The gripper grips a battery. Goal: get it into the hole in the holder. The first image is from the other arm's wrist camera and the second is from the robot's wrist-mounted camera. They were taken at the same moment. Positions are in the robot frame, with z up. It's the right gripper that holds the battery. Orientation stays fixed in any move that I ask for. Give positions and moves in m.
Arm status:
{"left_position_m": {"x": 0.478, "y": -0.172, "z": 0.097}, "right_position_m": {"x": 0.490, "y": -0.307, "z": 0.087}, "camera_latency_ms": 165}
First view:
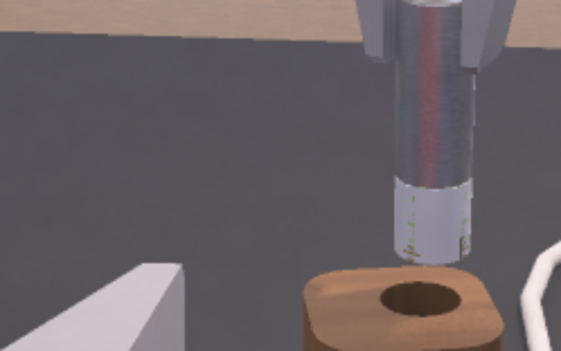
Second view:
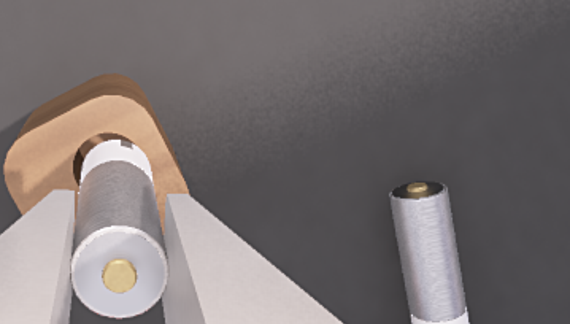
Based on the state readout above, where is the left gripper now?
{"x": 0.478, "y": -0.172, "z": 0.097}
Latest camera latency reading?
165 ms
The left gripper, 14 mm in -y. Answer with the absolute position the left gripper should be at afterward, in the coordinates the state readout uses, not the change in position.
{"x": 0.478, "y": -0.186, "z": 0.097}
